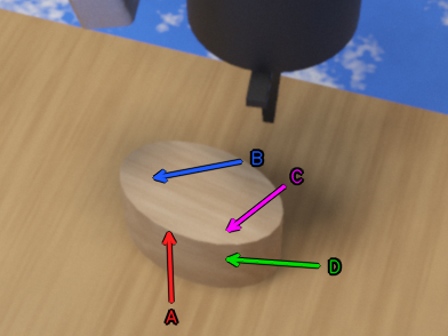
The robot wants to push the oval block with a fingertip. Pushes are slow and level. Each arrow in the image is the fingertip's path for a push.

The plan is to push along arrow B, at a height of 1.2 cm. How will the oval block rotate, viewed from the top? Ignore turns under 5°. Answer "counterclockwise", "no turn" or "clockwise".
counterclockwise
